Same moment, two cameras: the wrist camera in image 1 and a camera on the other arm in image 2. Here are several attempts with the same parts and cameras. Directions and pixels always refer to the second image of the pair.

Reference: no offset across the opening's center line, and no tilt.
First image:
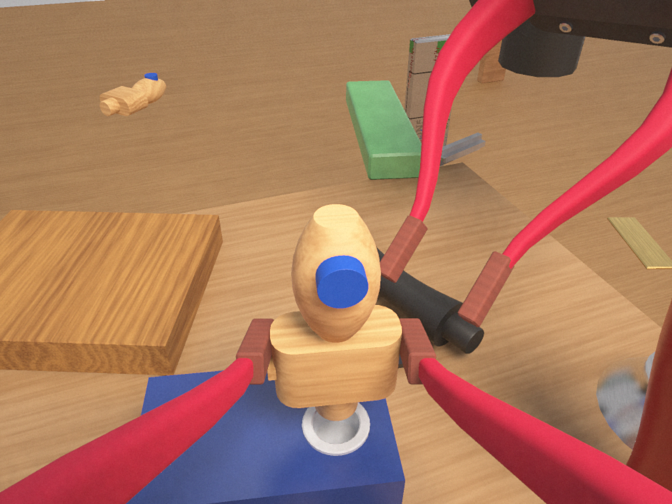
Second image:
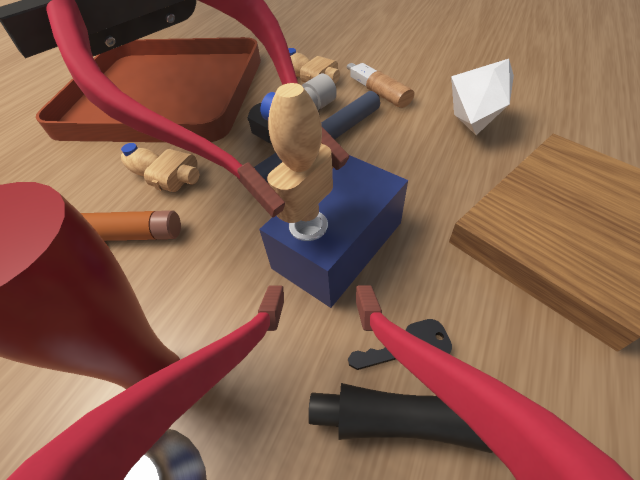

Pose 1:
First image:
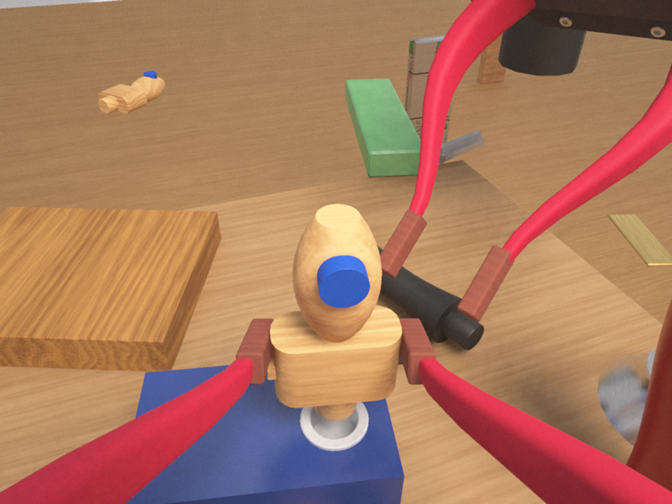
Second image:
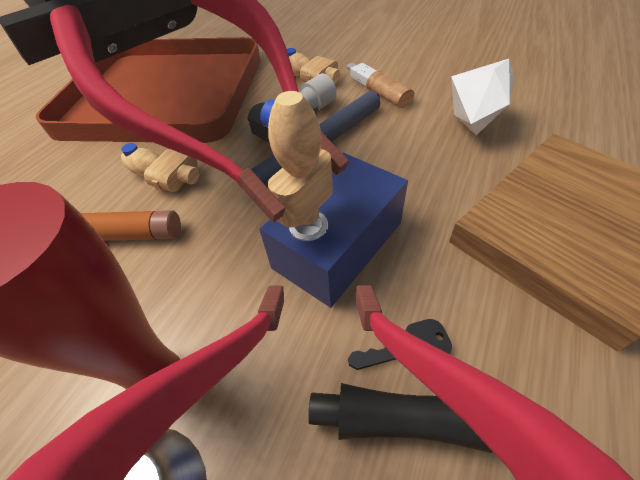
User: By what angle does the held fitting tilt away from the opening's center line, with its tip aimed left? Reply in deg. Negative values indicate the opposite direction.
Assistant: -1
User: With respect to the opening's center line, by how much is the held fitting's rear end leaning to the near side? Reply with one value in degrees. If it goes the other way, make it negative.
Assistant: 0
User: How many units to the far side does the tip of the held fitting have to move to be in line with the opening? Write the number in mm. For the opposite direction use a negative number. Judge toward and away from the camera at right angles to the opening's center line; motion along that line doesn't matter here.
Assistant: 0
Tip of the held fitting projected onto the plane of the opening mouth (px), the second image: (308, 224)
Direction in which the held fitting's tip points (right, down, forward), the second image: [0.07, 0.61, 0.79]

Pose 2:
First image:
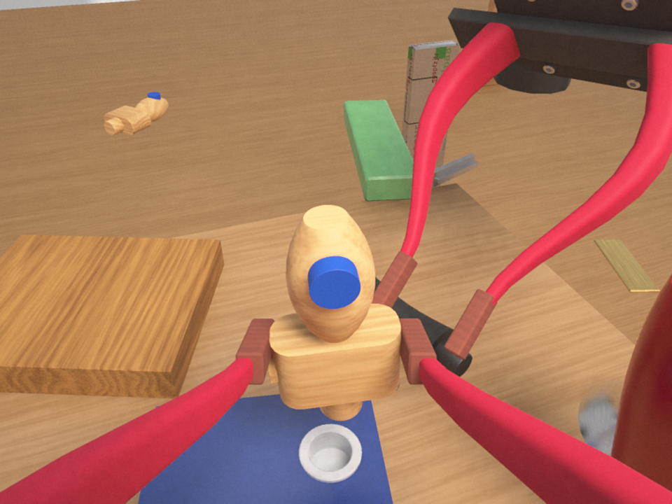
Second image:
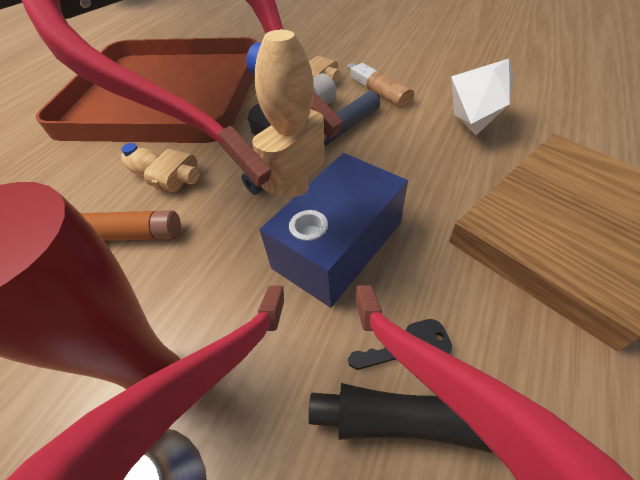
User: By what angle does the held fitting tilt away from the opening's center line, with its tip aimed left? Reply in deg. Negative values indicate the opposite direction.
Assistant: 2
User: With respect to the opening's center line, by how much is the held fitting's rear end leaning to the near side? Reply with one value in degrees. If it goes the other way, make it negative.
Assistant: -2
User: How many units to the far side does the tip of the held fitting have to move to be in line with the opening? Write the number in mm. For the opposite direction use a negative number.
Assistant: 0
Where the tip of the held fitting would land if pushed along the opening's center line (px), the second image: (301, 225)
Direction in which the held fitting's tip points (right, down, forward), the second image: [0.03, 0.65, 0.76]

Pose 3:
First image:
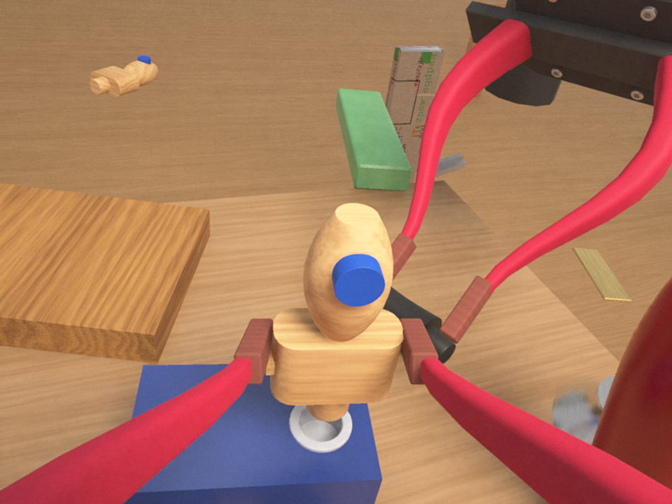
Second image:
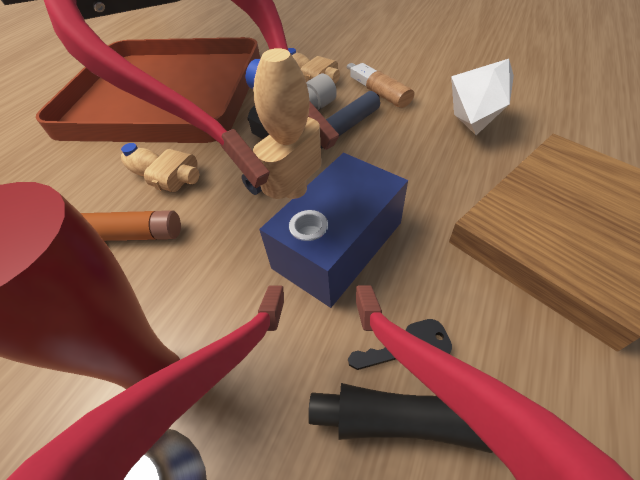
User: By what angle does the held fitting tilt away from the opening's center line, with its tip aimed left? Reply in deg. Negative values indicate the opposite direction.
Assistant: 1
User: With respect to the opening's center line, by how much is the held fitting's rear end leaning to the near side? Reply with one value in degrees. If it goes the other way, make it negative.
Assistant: 1
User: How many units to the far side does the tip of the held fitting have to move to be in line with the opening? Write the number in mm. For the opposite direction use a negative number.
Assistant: -6
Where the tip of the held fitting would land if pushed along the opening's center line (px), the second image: (298, 216)
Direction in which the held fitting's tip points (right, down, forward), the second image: [0.04, 0.61, 0.79]

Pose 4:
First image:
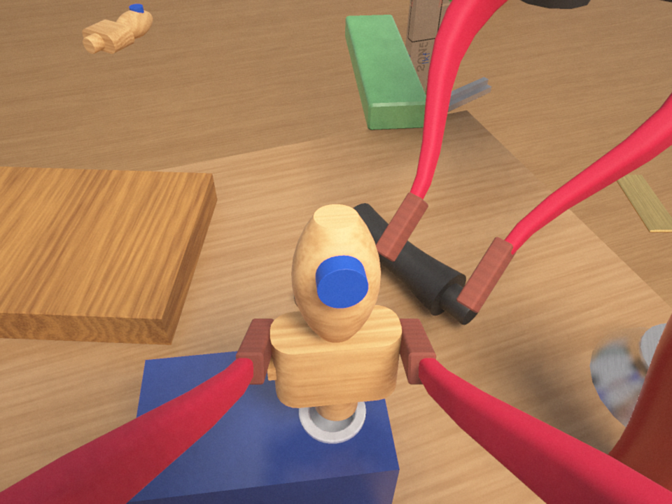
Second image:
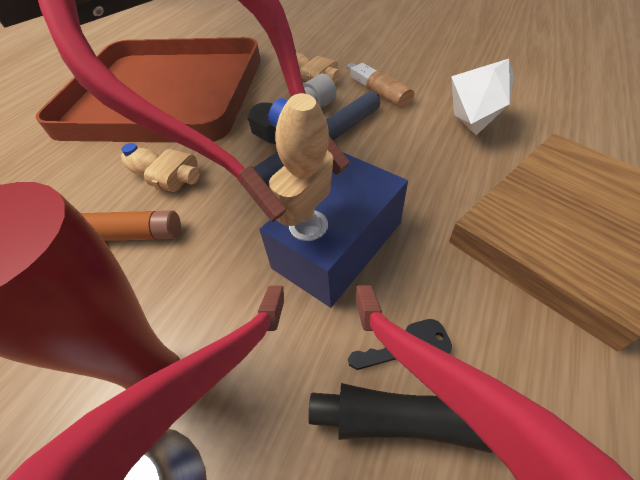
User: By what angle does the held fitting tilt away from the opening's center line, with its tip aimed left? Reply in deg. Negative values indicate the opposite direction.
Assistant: 5
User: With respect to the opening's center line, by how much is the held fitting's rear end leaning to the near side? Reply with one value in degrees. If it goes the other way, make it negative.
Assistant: 6
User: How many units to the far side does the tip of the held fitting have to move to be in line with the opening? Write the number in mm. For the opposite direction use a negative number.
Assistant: -1
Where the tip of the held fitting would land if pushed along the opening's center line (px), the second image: (303, 222)
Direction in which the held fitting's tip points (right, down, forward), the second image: [-0.04, 0.54, 0.84]

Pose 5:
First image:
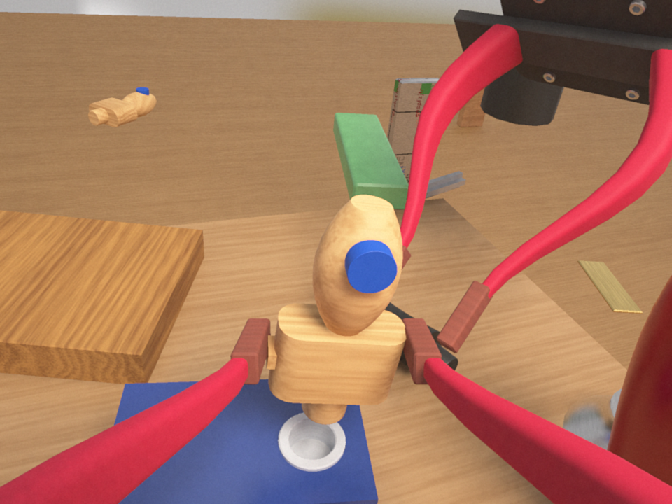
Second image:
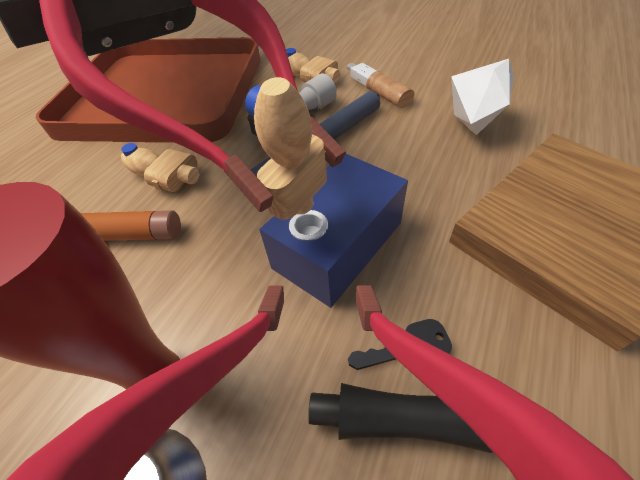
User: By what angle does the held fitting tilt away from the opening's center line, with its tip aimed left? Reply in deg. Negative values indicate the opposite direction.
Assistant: -2
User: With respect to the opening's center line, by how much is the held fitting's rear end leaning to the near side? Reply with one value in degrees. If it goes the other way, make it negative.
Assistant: 6
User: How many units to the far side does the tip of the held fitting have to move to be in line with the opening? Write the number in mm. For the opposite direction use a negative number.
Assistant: 0
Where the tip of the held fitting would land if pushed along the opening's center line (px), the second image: (303, 225)
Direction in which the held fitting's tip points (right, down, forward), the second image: [0.09, 0.53, 0.85]
